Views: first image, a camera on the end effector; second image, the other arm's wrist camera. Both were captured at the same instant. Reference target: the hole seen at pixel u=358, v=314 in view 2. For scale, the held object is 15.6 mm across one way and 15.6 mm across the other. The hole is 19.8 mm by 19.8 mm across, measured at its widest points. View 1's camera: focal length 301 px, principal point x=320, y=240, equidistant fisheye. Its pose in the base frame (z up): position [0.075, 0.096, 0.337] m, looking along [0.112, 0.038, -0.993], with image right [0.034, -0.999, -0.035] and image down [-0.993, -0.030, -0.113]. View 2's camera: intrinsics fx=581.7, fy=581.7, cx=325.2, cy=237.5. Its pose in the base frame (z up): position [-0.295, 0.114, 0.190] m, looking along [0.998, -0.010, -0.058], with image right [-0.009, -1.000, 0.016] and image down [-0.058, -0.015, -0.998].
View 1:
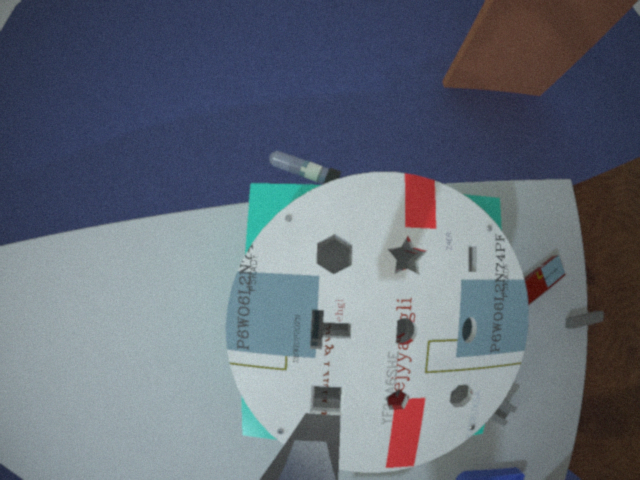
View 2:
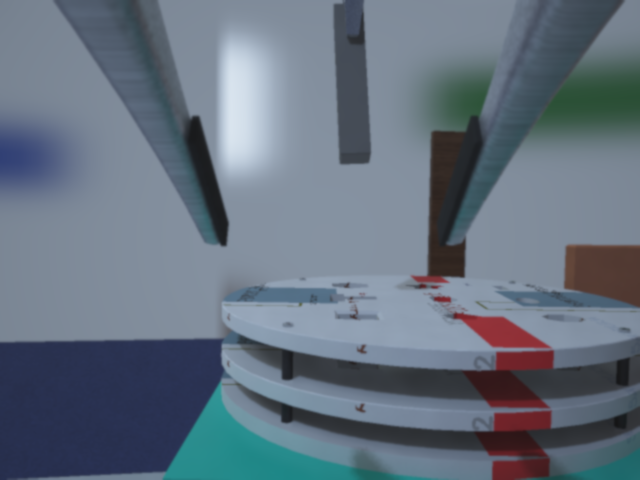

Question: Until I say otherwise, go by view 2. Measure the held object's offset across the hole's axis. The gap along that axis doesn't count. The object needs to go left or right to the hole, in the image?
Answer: Right

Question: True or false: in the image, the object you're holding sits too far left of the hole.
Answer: True

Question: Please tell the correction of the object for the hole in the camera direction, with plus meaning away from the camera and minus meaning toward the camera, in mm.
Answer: -18 mm

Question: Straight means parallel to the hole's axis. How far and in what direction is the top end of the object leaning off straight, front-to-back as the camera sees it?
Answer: 15° away from the camera

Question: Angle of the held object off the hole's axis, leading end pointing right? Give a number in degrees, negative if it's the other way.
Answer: 4

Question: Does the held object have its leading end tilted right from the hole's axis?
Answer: Yes

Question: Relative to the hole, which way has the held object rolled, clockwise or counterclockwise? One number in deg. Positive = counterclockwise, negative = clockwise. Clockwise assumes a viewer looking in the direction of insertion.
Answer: 0

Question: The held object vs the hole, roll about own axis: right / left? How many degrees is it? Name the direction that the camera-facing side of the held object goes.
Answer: 0°
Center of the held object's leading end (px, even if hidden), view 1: x=322, y=430
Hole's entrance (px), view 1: x=327, y=400
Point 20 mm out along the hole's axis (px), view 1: x=326, y=412
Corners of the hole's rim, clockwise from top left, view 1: x=313, y=386, x=342, y=388, x=340, y=412, x=312, y=411
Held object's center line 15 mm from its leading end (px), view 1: x=319, y=438
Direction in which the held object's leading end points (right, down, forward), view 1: [0.07, 0.37, 0.93]
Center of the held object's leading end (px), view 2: x=355, y=159
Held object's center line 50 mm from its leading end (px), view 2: x=350, y=69
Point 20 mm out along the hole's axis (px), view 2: x=359, y=273
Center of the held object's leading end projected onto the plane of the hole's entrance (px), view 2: x=352, y=308
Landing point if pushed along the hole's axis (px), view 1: x=325, y=376
